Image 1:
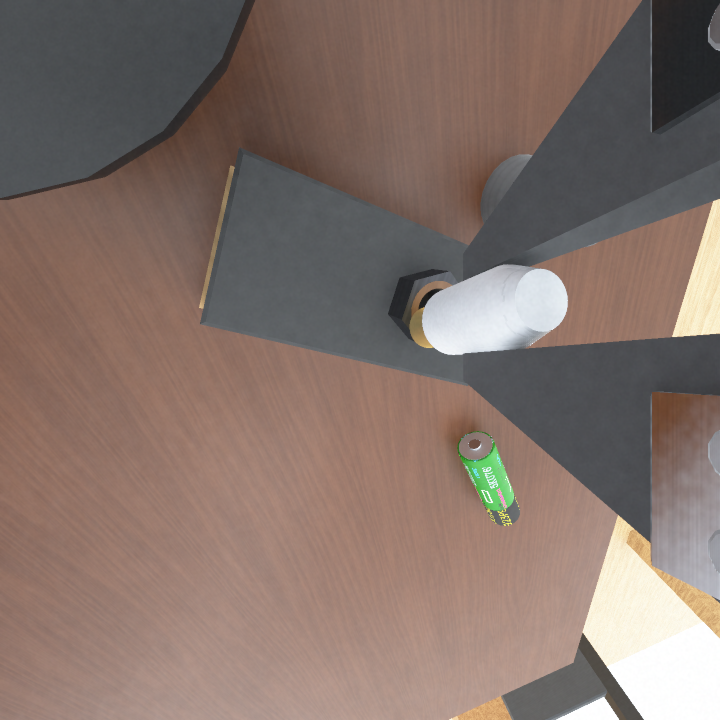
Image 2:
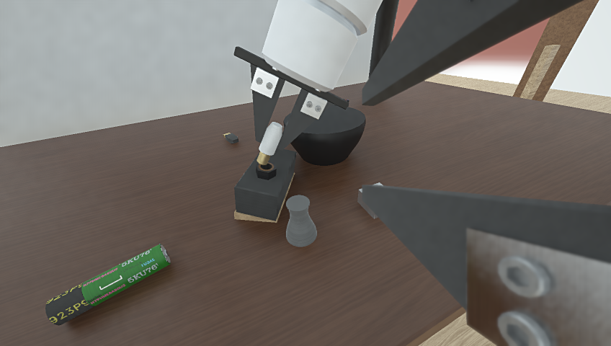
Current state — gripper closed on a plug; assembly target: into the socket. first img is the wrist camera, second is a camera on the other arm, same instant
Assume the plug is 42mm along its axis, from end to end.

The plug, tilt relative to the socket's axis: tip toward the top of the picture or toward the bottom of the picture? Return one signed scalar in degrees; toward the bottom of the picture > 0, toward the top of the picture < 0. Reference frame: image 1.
15
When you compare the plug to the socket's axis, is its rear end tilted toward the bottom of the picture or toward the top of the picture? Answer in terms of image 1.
up
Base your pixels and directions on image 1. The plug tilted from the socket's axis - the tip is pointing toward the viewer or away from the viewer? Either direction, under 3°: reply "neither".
away
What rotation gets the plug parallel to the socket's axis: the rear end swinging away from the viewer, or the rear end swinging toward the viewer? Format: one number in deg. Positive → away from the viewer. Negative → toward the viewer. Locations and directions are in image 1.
10
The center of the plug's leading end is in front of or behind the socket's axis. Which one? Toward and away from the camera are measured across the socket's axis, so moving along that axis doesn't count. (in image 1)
in front
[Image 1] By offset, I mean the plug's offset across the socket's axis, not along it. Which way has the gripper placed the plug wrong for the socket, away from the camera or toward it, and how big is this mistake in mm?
Toward the camera, 1.8 mm.
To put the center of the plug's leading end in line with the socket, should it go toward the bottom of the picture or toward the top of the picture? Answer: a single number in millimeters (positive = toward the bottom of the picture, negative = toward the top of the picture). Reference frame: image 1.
-5.4
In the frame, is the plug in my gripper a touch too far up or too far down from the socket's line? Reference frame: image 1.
down
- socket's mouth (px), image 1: [436, 309]
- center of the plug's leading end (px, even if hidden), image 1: [426, 328]
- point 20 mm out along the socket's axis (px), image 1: [484, 324]
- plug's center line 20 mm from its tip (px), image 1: [466, 318]
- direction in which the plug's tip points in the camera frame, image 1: [-0.26, 0.00, 0.97]
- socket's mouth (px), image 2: [266, 166]
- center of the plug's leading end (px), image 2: [261, 163]
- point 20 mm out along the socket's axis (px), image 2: [266, 148]
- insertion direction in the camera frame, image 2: [-0.14, 0.80, 0.59]
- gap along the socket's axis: 1.3 mm
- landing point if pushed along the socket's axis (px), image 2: [261, 164]
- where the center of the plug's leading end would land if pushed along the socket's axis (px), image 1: [423, 327]
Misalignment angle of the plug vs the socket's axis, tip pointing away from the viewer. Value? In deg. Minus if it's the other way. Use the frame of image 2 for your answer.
-4
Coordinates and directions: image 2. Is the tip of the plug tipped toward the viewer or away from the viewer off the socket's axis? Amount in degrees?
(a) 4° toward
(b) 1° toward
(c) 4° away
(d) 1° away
a
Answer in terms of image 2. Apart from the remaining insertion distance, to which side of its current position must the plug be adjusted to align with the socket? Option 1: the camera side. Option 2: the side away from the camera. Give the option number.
1
